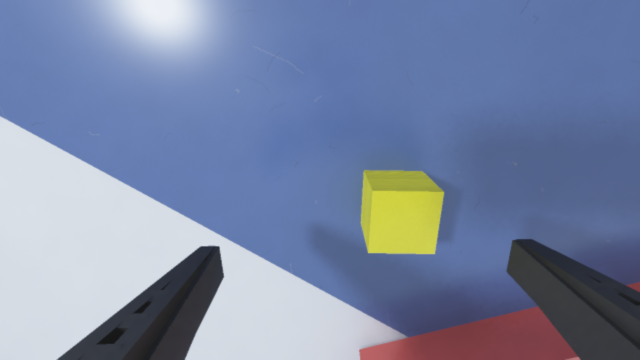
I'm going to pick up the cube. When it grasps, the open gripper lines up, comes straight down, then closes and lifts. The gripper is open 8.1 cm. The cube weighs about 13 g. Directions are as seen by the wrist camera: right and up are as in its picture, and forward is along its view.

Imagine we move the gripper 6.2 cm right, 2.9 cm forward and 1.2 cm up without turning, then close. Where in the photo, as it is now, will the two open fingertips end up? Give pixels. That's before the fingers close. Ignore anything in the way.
(408, 209) and (626, 204)

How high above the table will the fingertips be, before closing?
1.6 cm

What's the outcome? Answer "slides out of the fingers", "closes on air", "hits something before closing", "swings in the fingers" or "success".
hits something before closing

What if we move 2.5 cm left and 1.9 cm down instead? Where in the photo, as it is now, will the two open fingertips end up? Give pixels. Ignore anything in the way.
(136, 328) and (420, 324)

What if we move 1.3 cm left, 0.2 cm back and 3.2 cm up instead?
(173, 149) and (464, 141)

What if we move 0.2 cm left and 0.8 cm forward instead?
(223, 254) and (485, 249)

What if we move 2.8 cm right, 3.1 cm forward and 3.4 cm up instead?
(320, 152) and (532, 146)
